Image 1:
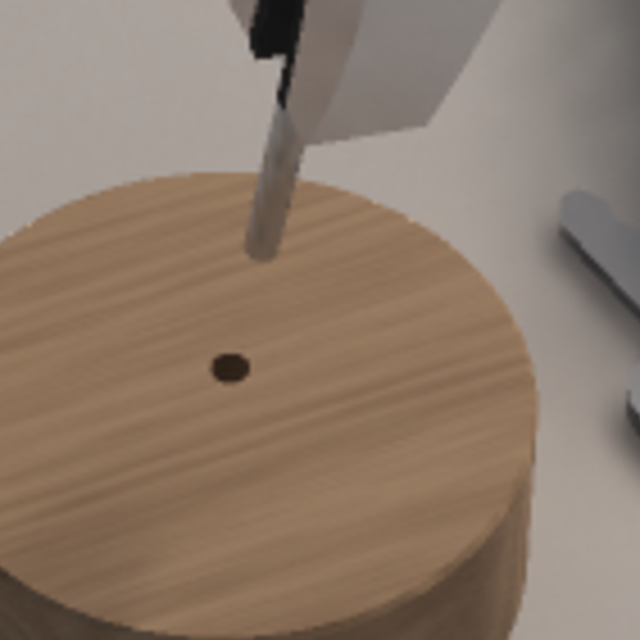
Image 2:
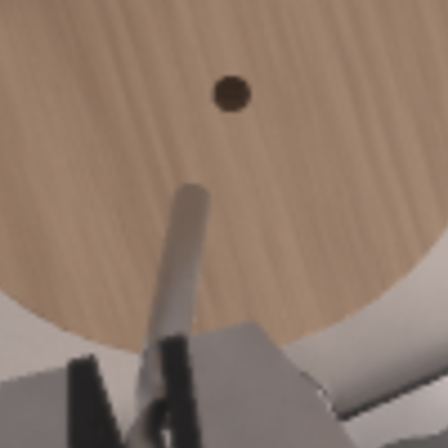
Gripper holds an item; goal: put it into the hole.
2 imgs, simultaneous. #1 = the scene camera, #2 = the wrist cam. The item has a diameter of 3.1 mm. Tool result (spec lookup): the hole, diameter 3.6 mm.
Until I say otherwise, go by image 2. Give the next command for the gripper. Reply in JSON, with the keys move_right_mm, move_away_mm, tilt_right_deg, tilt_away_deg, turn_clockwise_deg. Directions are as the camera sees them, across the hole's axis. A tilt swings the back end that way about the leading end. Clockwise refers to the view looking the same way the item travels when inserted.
{"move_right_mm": 6.1, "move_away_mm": -0.3, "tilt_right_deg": 11, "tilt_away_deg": -3, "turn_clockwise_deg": 0}
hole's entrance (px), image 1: (230, 368)
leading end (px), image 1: (260, 248)
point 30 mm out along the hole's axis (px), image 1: (227, 133)
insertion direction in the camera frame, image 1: [0.04, 0.69, 0.73]
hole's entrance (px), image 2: (231, 94)
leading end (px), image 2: (192, 198)
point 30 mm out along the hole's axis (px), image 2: (279, 211)
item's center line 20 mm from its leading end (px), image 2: (169, 332)
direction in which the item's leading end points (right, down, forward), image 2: [0.17, -0.34, 0.92]
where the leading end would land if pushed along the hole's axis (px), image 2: (170, 117)
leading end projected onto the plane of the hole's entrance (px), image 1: (261, 413)
